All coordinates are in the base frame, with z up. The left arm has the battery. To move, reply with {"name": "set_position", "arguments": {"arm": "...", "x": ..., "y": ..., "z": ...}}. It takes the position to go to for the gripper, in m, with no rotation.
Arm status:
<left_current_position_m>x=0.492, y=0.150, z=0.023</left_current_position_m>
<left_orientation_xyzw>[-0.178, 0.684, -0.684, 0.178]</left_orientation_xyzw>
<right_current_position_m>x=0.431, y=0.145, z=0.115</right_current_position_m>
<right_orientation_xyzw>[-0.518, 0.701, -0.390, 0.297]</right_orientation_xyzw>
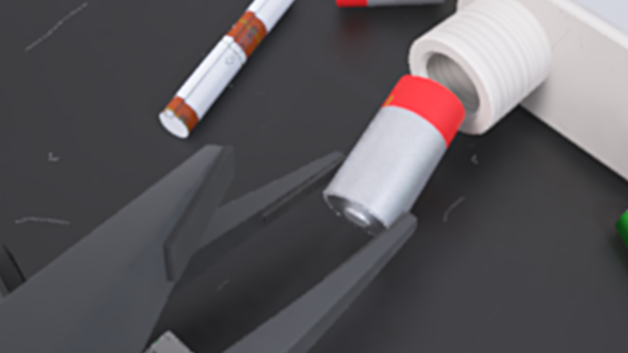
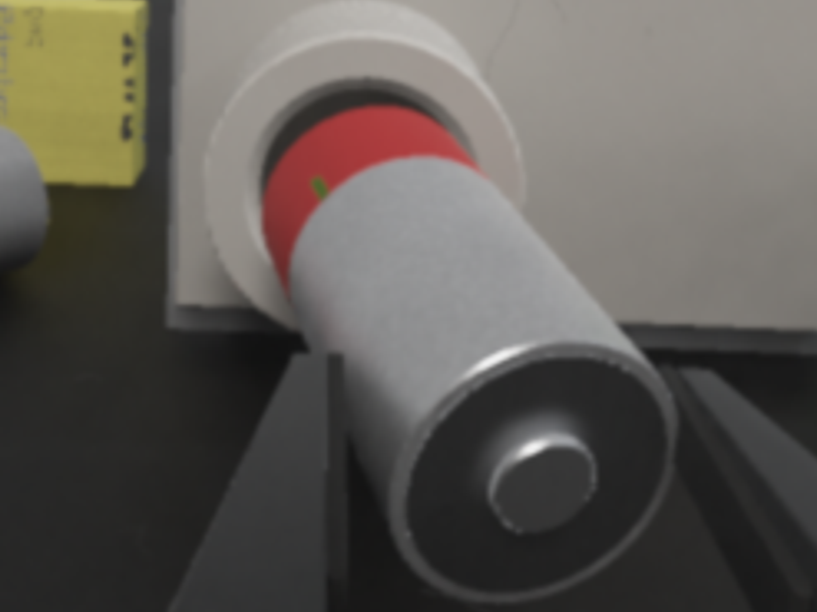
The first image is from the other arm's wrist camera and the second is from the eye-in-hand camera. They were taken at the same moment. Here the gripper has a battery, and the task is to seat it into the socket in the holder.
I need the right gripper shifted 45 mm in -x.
{"name": "set_position", "arguments": {"arm": "right", "x": 0.386, "y": 0.145, "z": 0.115}}
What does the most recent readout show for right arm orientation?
[-0.518, 0.701, -0.390, 0.297]
